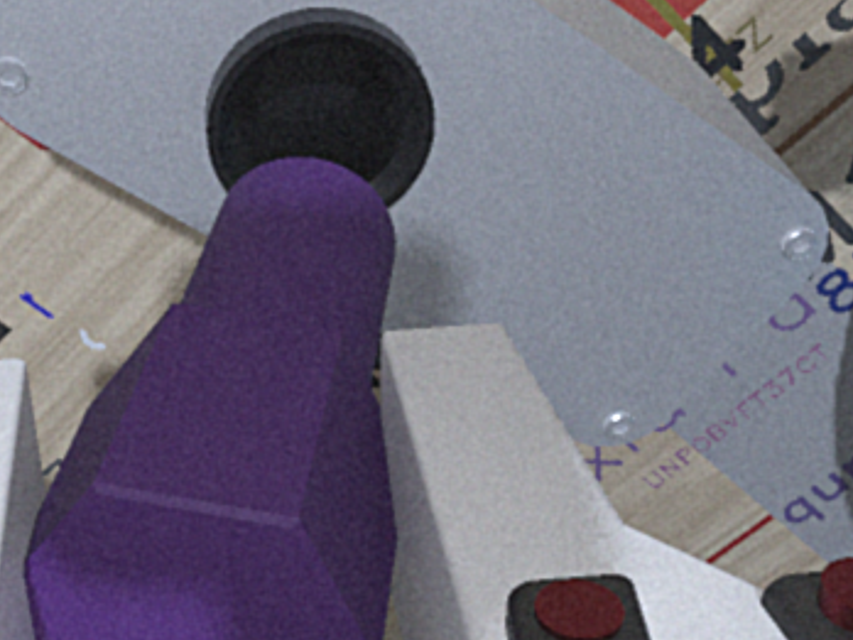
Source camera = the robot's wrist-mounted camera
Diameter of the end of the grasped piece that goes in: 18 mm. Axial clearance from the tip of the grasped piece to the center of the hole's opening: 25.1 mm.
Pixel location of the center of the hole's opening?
(321, 132)
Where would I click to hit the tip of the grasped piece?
(305, 240)
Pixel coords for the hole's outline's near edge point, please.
(303, 53)
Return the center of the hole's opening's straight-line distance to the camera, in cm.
16.1 cm
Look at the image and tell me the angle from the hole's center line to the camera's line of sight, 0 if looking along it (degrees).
26°
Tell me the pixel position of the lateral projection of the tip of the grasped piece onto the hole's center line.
(349, 240)
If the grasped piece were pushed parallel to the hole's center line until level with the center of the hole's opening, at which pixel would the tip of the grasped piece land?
(282, 132)
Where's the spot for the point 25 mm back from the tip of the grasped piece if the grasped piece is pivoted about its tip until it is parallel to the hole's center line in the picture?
(335, 387)
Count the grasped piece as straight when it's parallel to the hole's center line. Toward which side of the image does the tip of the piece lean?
Right
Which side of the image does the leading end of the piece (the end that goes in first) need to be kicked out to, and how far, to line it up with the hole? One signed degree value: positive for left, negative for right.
14°
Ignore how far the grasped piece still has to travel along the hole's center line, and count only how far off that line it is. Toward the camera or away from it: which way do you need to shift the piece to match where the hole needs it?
Away
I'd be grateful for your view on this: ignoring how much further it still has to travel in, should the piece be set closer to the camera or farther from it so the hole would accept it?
farther
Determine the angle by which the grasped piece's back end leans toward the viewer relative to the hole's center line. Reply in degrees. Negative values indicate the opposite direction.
+4
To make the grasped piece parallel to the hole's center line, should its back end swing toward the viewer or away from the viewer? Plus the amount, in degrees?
Away, 4°
